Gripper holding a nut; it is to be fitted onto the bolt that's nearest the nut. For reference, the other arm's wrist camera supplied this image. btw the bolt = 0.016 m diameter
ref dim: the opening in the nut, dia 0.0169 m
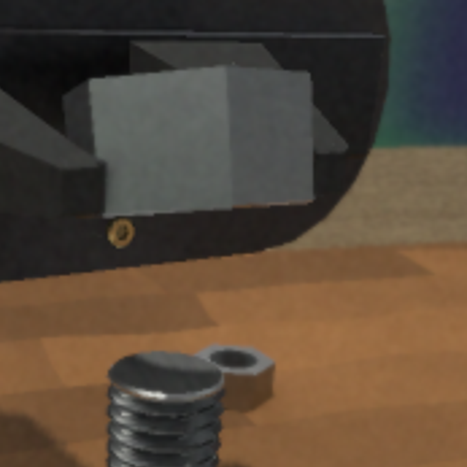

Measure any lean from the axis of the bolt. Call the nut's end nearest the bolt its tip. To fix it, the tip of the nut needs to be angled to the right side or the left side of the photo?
It needs to be angled to the left side.

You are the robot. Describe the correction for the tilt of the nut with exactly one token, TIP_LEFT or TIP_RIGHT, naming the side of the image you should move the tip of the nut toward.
TIP_LEFT

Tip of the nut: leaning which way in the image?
Right

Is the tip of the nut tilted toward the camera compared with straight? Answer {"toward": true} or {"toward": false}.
{"toward": true}

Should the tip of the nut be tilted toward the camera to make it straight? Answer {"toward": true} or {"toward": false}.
{"toward": false}

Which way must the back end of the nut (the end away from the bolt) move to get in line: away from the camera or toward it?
Toward it

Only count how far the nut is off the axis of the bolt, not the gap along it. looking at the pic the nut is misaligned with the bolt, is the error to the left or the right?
to the right
